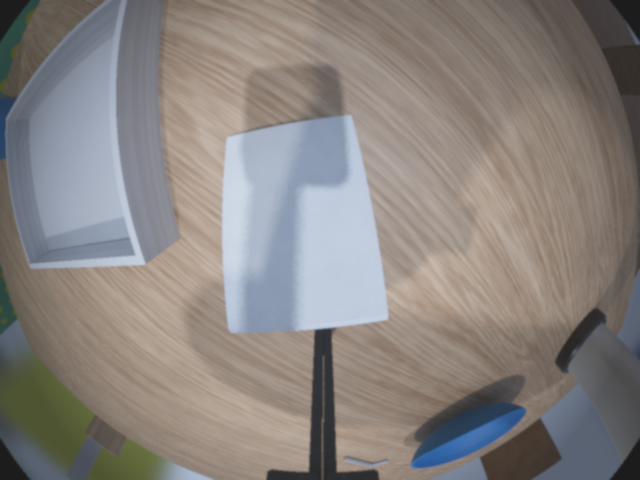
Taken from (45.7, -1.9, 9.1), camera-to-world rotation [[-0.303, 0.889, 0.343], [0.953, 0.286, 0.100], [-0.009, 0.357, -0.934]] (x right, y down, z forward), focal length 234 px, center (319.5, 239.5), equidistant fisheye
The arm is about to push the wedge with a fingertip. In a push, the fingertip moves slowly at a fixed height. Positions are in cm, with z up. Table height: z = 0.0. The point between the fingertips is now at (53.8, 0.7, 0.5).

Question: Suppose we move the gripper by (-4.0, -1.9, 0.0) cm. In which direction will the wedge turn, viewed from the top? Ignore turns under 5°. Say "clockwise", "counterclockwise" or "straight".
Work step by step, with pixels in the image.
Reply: The push goes from (323, 335) to (308, 257).
In the image, it goes mostly up.
The center of mass is at (300, 230). Projected to the push's height, it's at (302, 223).
The push's line passes through the center of mass.
Pushing up, through the center of mass, slides it with almost no turn.
Answer: straight
